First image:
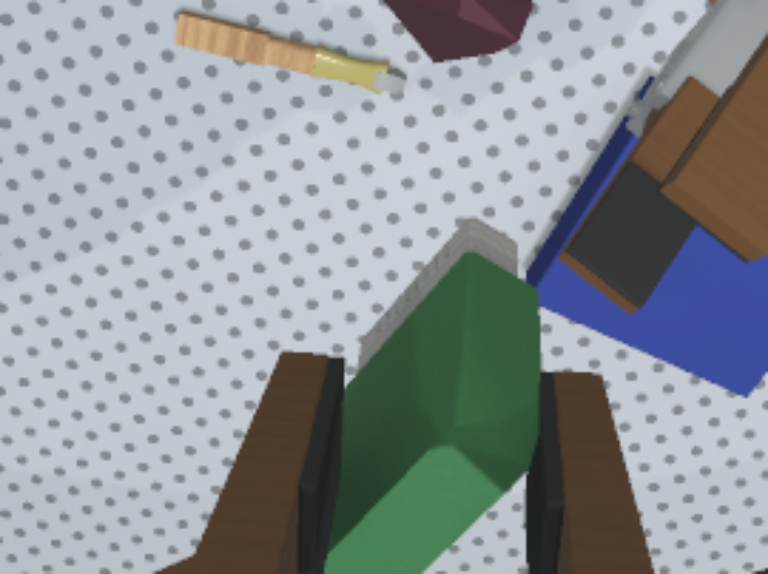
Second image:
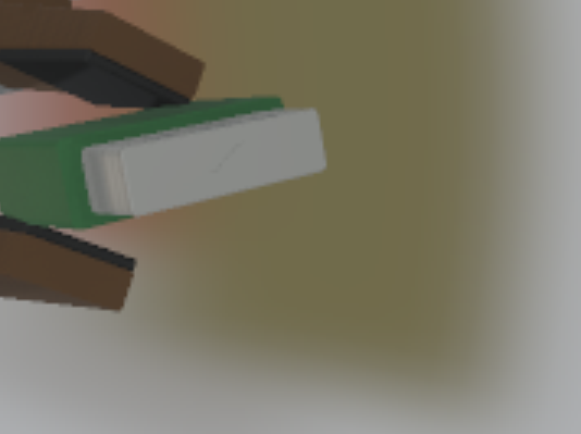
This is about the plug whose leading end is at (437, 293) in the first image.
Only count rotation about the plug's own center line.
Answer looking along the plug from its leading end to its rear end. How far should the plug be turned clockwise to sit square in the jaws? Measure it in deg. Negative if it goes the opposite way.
31.9
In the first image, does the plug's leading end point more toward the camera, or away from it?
away
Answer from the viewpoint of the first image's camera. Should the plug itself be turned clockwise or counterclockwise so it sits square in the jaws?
counterclockwise
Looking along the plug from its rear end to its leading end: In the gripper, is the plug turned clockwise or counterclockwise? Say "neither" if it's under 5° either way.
clockwise
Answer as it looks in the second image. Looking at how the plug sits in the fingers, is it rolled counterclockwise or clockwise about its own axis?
counterclockwise
